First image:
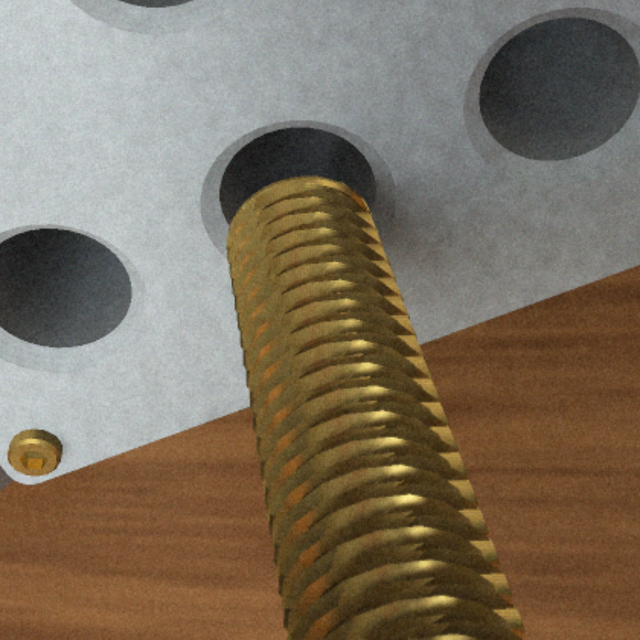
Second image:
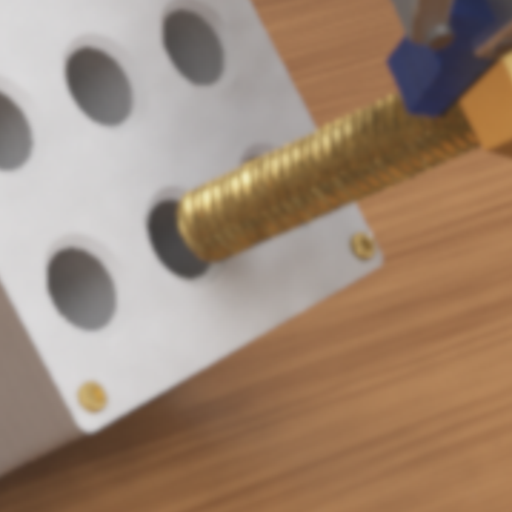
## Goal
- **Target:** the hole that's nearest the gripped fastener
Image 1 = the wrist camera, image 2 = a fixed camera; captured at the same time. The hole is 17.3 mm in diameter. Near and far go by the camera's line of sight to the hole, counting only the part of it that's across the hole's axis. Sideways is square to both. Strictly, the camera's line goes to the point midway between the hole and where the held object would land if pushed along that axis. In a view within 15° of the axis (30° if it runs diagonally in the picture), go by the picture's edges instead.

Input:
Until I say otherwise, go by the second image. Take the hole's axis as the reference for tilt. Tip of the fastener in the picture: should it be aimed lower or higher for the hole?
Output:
lower
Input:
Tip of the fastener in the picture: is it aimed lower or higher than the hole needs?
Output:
higher
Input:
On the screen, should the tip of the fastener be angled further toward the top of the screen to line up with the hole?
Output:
No
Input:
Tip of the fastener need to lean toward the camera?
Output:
No
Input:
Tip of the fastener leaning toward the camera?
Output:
Yes
